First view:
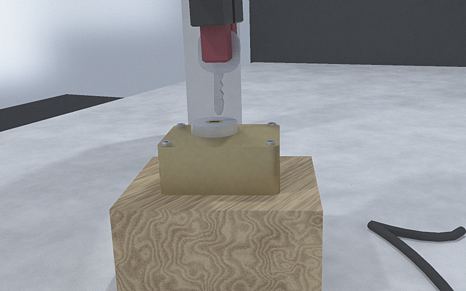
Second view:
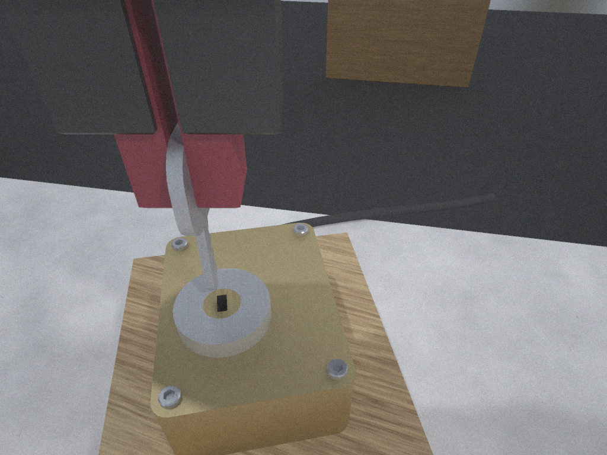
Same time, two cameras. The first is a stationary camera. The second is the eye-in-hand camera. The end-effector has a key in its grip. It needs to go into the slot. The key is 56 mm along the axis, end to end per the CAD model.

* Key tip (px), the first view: (219, 114)
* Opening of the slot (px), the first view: (214, 121)
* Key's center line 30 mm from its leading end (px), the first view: (219, 69)
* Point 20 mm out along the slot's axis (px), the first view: (213, 91)
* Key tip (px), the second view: (213, 287)
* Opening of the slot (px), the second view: (222, 303)
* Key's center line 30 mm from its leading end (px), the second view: (199, 212)
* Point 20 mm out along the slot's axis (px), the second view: (213, 259)
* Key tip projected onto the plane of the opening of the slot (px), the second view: (215, 296)
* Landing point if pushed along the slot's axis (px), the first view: (219, 120)

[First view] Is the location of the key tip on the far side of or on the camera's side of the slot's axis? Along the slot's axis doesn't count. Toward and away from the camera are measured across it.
Far side

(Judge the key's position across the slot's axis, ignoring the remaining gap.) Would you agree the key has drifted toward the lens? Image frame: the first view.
No

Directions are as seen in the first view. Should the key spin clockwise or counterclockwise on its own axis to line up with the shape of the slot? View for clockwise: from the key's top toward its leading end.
Counterclockwise

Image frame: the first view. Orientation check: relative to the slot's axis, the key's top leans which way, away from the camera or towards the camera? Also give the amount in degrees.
Towards, 1 deg

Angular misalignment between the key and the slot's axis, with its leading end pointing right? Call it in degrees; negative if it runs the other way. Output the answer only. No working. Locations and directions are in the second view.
-1

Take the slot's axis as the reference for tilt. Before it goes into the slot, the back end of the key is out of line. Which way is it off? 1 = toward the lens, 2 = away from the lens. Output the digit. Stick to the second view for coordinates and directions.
2

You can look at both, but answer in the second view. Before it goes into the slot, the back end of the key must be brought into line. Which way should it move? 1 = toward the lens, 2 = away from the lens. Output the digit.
1
